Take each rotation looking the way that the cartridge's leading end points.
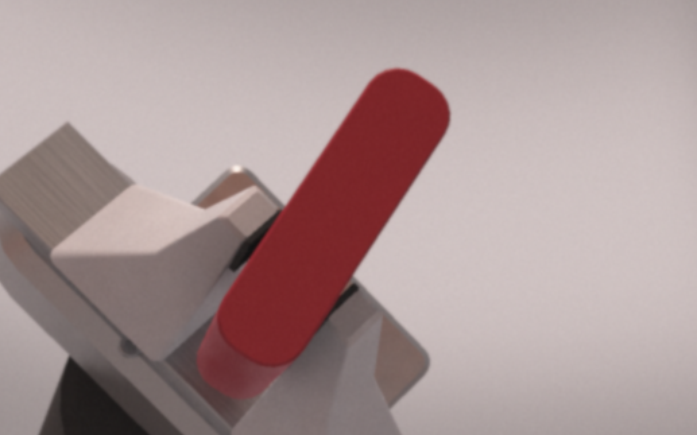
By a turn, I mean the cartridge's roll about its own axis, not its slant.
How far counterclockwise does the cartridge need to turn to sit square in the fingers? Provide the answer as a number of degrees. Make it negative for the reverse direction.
13
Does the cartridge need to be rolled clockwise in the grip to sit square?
No
